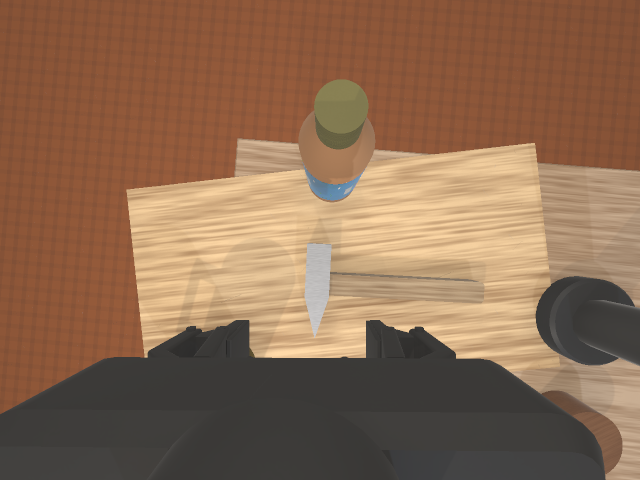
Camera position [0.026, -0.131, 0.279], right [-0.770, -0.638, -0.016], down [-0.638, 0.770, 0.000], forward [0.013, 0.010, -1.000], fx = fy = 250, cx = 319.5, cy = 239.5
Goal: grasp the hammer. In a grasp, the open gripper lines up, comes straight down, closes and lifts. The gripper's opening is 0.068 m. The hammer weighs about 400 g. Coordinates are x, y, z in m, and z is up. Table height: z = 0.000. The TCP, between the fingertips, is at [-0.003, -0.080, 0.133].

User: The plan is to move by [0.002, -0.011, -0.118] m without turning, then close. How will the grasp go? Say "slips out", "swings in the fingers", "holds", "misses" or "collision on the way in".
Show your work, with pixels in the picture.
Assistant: Open fingertips: [288, 285] and [352, 285]
Their height above the table: 0.015 m
Way in: a finger hits the hammer at [354, 296].
Answer: collision on the way in

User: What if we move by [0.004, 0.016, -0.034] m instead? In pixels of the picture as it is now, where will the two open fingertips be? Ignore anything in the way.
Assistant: [245, 334] and [339, 334]

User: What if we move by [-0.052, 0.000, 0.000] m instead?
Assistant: [317, 395] and [434, 396]
